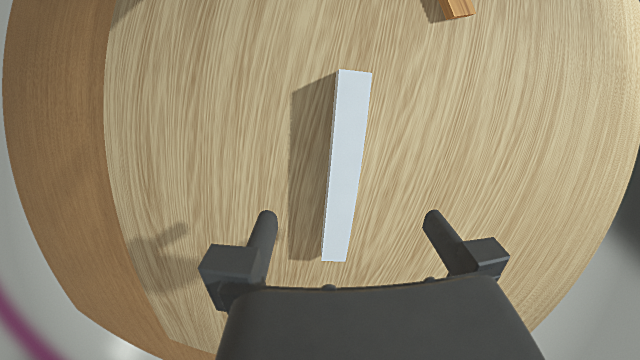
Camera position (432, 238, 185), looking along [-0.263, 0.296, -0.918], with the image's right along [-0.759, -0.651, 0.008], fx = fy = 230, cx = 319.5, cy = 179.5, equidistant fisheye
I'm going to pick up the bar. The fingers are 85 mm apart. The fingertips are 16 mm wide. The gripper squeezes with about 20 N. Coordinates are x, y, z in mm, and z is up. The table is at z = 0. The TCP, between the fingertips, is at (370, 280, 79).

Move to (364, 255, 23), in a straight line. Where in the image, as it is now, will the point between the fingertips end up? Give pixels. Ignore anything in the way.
(371, 164)

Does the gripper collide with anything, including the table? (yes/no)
no

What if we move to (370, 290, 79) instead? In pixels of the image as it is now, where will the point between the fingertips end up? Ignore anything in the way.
(341, 234)

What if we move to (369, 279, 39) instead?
(347, 191)
